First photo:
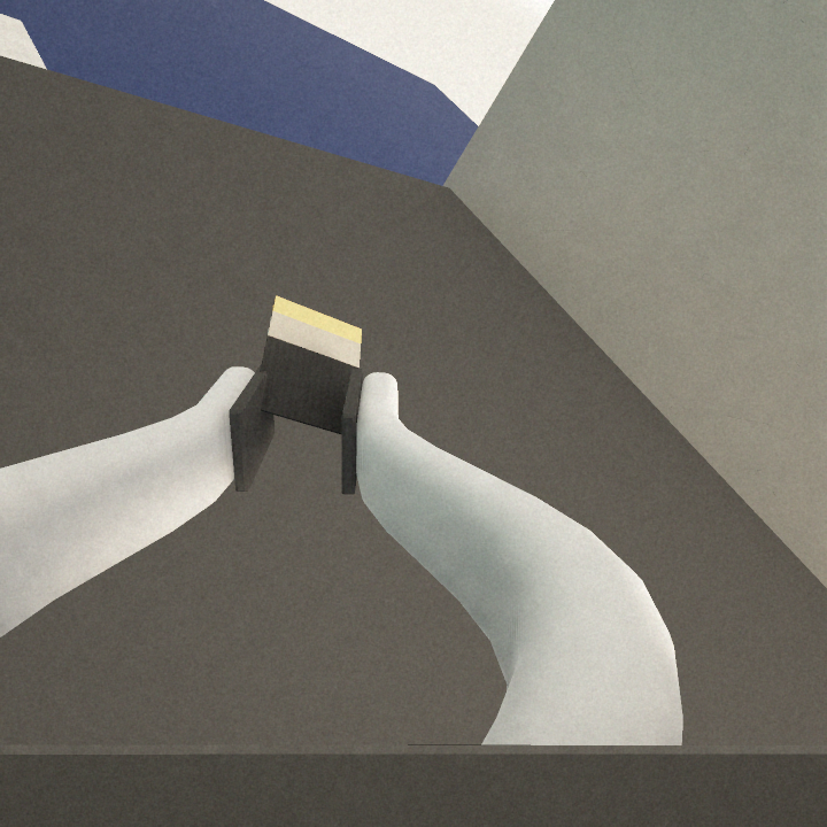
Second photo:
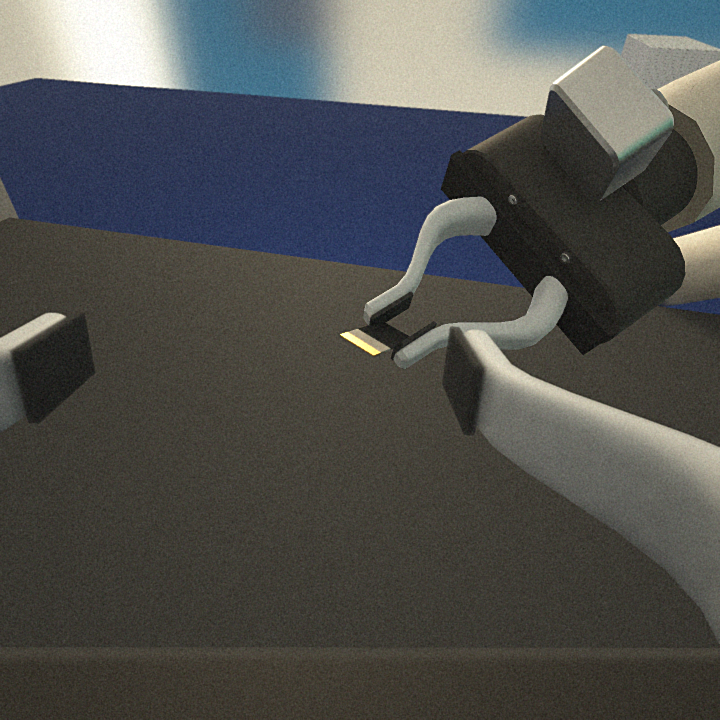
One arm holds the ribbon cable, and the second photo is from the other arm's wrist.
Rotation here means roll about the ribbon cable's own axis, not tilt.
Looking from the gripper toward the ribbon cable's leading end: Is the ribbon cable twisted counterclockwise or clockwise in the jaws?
clockwise

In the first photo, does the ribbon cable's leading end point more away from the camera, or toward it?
away
